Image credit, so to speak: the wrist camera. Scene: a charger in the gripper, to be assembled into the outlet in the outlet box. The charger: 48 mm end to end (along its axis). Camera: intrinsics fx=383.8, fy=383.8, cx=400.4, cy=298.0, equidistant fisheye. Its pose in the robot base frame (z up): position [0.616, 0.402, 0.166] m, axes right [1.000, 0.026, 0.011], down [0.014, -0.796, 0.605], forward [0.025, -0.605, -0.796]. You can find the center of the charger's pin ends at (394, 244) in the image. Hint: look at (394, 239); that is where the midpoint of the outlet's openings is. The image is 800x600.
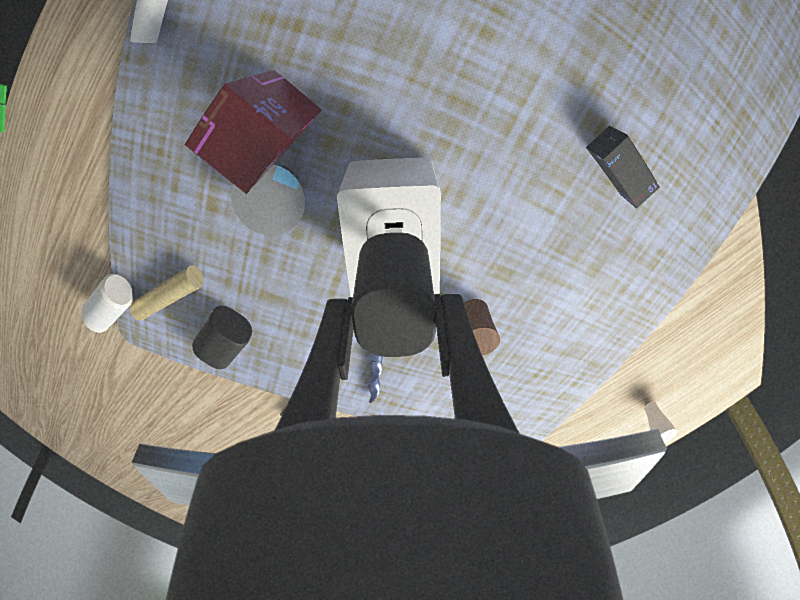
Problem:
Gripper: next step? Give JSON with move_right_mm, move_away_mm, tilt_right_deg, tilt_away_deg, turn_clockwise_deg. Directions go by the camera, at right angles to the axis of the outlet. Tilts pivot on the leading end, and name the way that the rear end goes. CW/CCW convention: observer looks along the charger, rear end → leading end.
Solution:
{"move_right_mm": 0.0, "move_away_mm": 0.0, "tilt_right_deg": 0, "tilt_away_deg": 0, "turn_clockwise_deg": 0}
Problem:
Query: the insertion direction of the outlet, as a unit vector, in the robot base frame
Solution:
[0.00, 0.00, -1.00]
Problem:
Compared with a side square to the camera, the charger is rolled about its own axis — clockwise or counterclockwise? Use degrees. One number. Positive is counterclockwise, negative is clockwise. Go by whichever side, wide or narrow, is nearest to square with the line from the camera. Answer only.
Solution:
3
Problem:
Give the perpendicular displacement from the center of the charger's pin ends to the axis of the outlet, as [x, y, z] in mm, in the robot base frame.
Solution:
[0.0, 0.0, 0.0]
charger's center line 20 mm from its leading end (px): (394, 272)
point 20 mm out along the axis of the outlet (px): (394, 266)
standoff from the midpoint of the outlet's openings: 4.1 mm
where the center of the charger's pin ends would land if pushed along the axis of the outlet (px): (394, 239)
